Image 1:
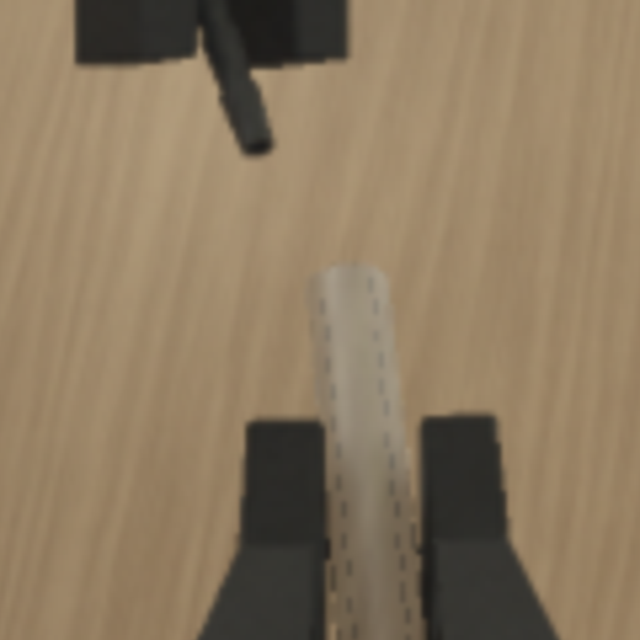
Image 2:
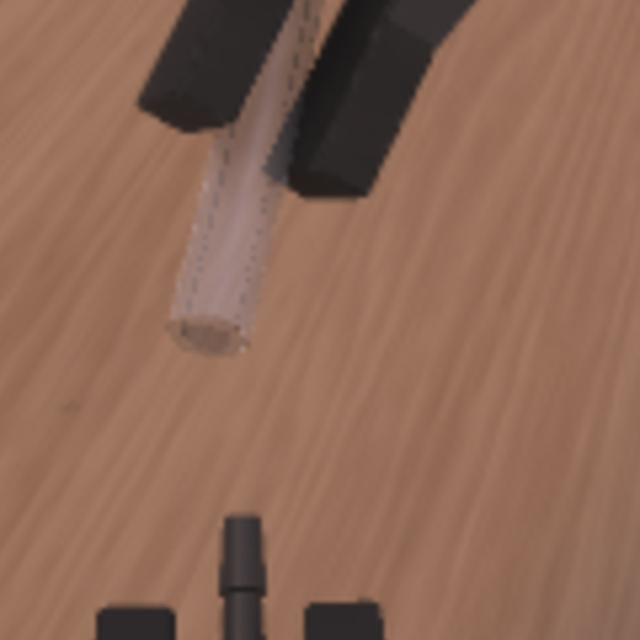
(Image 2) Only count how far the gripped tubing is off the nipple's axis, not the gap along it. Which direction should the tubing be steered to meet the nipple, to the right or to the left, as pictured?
It should be steered to the right.

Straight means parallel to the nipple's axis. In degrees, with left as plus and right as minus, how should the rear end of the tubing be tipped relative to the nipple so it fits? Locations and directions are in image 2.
+12°

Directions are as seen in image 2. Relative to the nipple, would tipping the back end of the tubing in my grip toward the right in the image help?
No

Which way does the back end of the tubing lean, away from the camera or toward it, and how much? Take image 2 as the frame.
Away from the camera, 6 degrees.

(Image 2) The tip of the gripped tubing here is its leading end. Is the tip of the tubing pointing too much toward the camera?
Yes

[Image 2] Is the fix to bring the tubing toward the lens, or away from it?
Away from the lens, 2.0 mm.

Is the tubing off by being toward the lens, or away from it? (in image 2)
Toward the lens, 2.0 mm.
